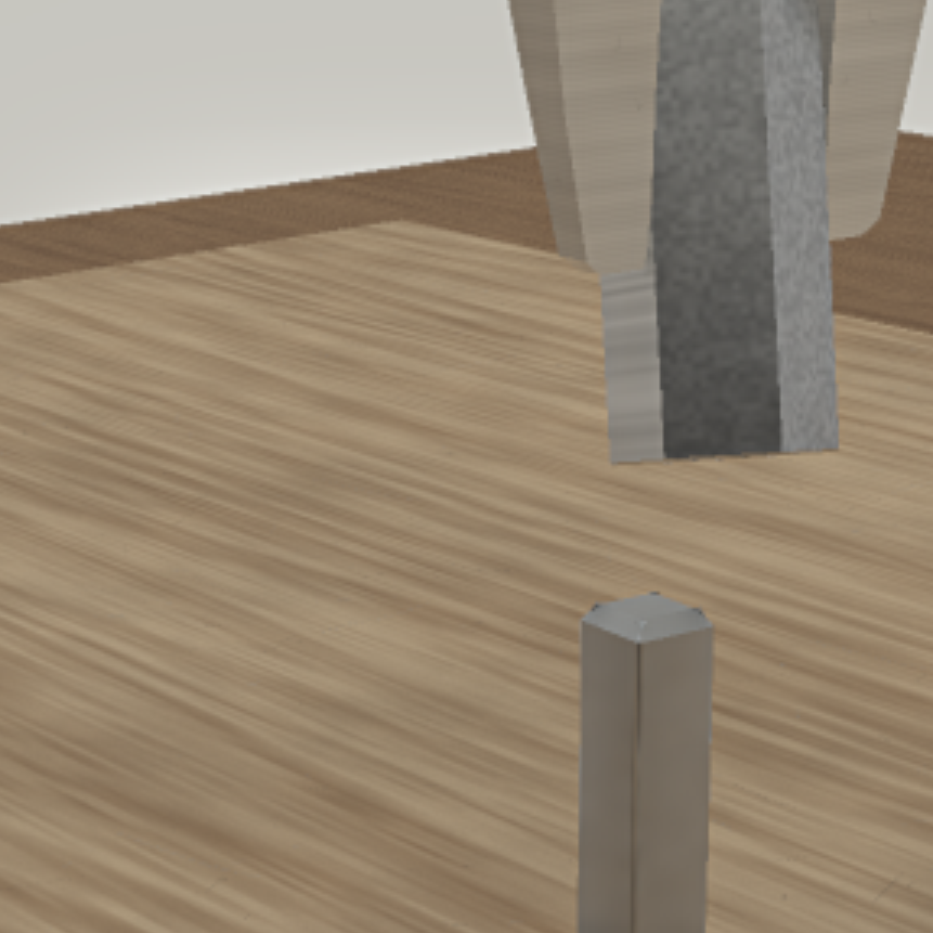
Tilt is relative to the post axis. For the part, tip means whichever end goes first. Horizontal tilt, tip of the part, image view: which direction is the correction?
Left
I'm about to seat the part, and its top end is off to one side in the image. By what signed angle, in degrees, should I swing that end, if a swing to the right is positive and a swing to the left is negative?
4°
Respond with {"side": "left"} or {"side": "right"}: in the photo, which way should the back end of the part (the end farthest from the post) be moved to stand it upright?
{"side": "right"}
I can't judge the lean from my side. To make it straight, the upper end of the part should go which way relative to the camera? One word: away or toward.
toward
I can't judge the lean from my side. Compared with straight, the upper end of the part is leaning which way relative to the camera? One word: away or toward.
away
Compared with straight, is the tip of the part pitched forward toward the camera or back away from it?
The tip is pitched forward toward the camera.
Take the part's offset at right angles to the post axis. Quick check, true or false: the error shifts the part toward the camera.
False
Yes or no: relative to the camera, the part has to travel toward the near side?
Yes
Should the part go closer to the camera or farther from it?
Closer
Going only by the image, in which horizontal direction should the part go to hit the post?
Leftward
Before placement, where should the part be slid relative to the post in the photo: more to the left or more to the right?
It should be slid more to the left.
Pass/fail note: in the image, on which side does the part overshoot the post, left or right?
Right
